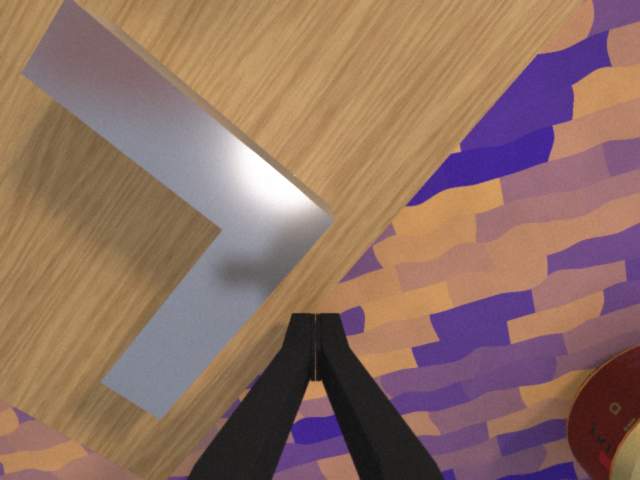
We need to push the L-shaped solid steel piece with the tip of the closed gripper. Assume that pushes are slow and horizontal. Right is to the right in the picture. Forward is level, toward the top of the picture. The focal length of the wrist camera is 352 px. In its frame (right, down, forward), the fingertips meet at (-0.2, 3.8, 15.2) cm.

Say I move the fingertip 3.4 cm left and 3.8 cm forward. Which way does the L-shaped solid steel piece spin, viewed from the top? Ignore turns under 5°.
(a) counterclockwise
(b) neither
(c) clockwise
b
